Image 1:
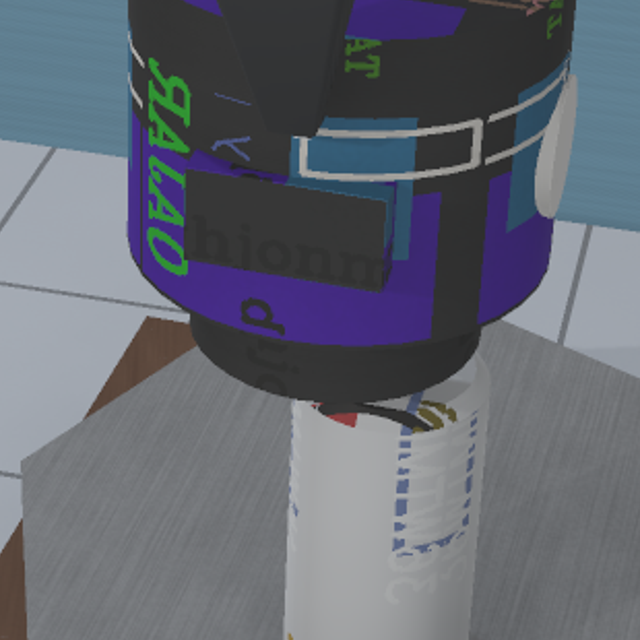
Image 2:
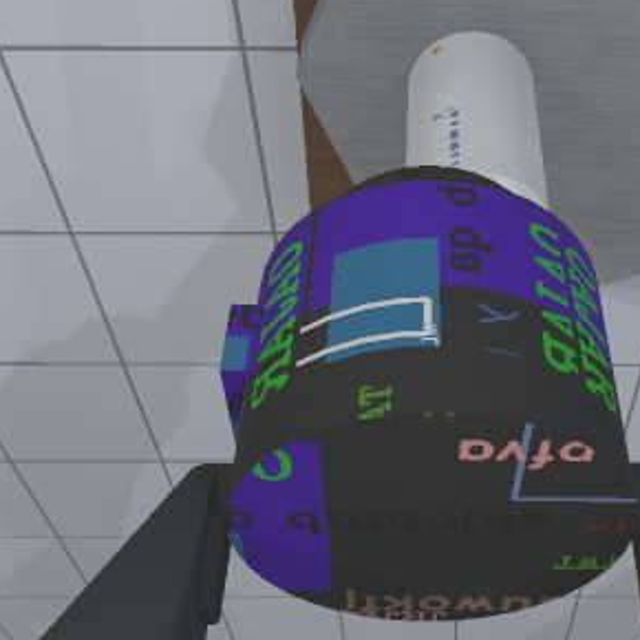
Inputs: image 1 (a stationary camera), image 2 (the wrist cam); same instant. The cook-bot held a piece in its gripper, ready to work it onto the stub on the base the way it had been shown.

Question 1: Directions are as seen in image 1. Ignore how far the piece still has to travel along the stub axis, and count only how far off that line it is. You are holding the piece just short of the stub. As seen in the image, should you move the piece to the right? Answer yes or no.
Yes

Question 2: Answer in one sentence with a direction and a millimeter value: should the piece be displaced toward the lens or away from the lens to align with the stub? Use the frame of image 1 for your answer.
It should be displaced 7.4 mm away from the lens.

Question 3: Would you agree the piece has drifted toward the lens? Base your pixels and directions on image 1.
Yes
